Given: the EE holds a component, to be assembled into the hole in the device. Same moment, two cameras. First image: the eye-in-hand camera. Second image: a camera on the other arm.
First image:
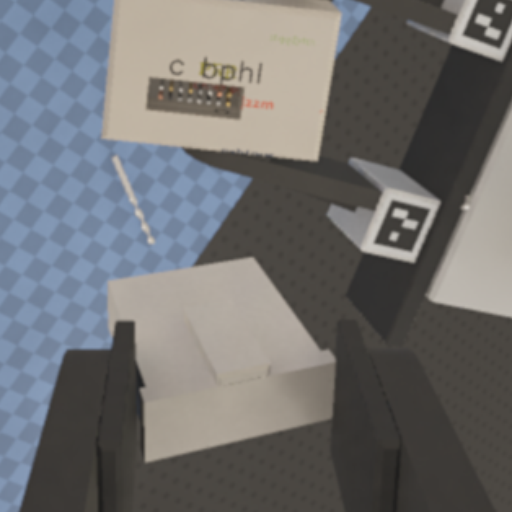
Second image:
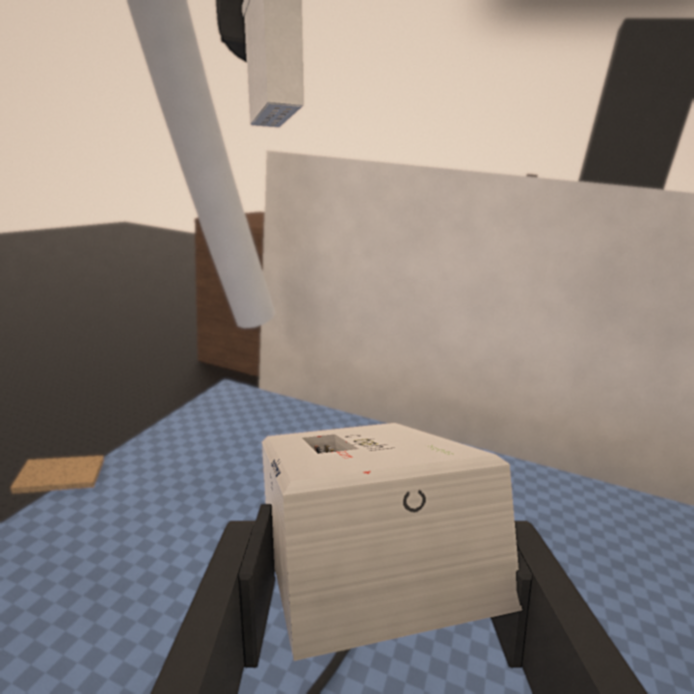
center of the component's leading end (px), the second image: (274, 117)
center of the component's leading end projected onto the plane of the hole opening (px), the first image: (183, 123)
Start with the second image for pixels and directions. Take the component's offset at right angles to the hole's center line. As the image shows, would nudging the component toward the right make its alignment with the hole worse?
No
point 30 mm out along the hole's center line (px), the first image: (196, 153)
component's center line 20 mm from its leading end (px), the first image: (236, 396)
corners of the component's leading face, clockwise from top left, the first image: (106, 279), (252, 256), (250, 300), (107, 325)
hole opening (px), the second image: (327, 442)
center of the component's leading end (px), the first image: (181, 290)
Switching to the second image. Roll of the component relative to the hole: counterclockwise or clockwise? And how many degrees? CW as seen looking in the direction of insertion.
counterclockwise, 6°
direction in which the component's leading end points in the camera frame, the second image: [0.00, 0.97, 0.25]
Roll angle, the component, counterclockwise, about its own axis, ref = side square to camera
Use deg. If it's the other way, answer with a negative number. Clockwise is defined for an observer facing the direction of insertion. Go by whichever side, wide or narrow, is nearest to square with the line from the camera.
12
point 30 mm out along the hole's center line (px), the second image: (316, 283)
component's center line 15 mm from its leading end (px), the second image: (271, 28)
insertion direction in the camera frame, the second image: [0.07, 1.00, -0.04]
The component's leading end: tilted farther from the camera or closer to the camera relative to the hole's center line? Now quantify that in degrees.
farther, 17°
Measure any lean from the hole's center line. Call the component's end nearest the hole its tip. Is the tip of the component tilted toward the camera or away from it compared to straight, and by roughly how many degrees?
Away from the camera, 17°
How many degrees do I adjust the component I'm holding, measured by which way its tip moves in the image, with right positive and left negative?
2°
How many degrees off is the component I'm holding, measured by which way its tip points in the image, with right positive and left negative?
-2°
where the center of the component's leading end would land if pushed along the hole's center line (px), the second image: (296, 444)
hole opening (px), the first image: (195, 98)
